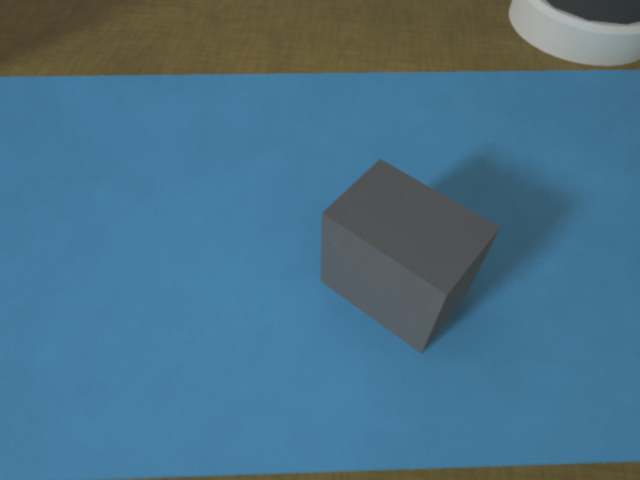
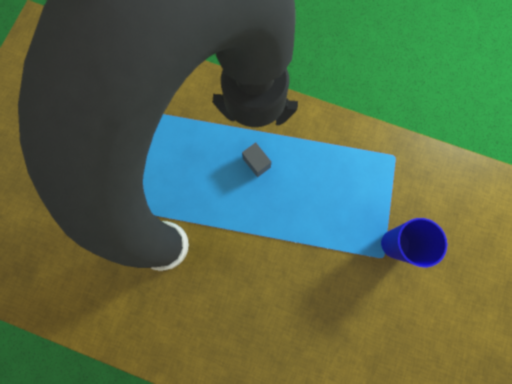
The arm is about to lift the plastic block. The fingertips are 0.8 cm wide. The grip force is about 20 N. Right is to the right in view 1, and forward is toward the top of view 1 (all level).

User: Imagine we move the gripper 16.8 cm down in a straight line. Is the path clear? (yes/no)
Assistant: no
